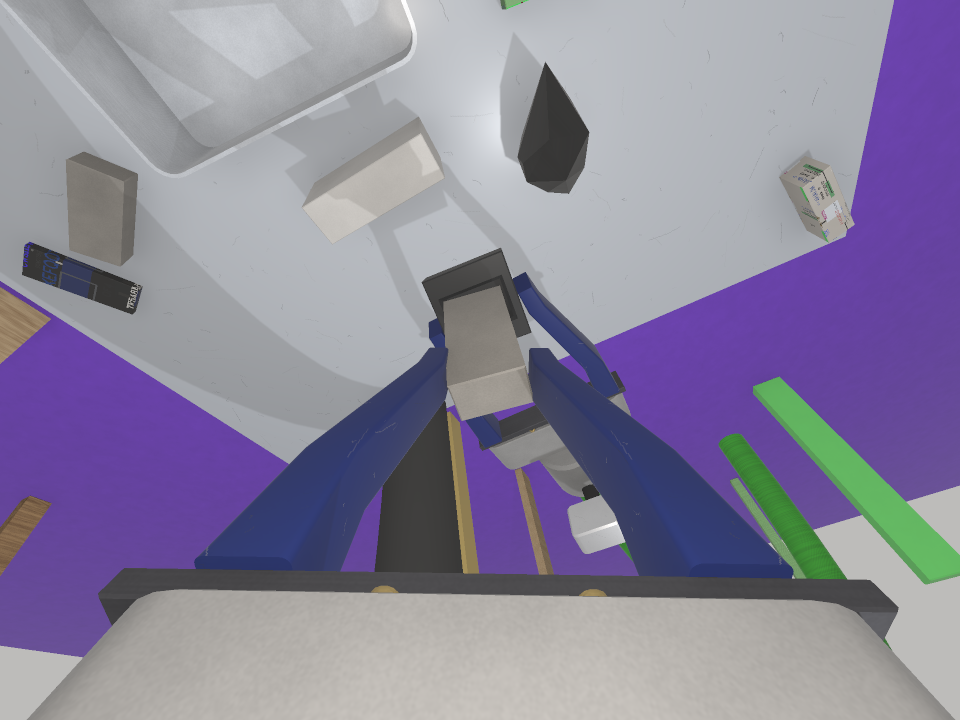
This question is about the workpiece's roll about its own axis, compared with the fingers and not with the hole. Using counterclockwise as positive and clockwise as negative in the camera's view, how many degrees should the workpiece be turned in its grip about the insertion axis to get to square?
-14°
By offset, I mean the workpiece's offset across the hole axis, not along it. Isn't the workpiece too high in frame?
Yes
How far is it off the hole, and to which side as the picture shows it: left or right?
1.0 mm to the left
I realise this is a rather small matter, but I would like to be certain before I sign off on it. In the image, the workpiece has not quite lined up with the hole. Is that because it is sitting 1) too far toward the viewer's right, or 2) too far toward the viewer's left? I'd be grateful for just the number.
2
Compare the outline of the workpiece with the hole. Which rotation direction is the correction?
Counterclockwise
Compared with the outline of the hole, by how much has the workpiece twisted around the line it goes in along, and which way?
Clockwise, 6°.
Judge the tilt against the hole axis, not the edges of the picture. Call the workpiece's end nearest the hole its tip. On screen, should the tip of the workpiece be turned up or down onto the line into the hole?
down
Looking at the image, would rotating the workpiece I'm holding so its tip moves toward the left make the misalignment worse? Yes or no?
Yes
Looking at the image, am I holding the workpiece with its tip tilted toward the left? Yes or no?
Yes
